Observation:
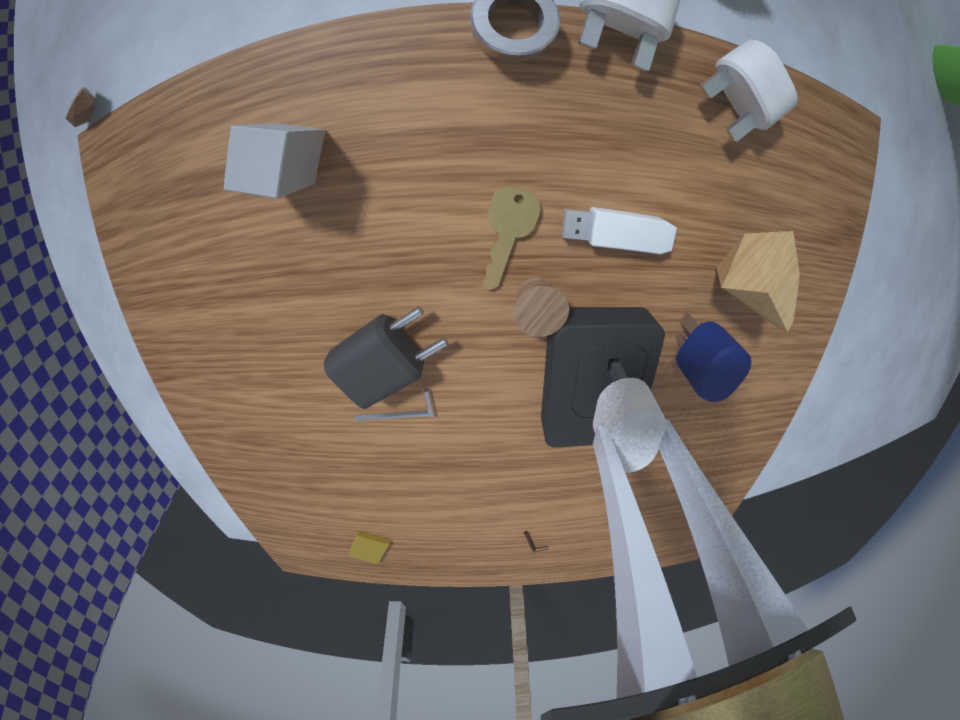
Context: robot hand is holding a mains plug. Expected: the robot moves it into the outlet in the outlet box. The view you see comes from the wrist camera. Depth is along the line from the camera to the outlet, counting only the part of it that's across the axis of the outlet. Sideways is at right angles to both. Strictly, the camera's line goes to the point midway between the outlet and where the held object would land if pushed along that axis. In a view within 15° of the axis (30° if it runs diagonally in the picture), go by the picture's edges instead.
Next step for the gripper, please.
It's lined up and straight, so slide it straight in.

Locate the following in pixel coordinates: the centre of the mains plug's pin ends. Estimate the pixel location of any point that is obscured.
x=610, y=386

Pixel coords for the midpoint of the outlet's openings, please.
x=609, y=383

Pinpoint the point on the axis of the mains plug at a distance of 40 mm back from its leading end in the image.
x=635, y=446

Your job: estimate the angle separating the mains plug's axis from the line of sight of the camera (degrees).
42°

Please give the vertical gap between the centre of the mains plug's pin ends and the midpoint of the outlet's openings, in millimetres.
2.1 mm

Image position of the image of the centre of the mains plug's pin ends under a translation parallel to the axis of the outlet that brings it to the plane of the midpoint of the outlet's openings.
x=609, y=383
